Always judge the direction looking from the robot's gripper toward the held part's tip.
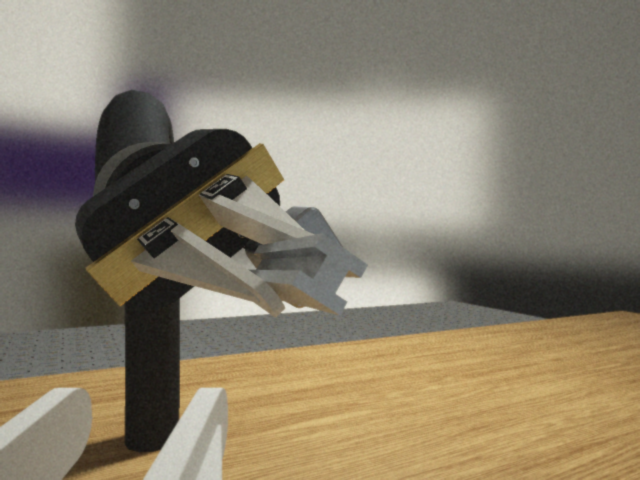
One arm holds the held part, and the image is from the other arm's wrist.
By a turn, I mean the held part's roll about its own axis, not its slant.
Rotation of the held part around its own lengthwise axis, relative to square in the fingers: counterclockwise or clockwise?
Clockwise
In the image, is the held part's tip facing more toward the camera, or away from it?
Toward
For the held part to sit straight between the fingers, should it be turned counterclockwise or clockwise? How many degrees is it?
Counterclockwise, 19.1°
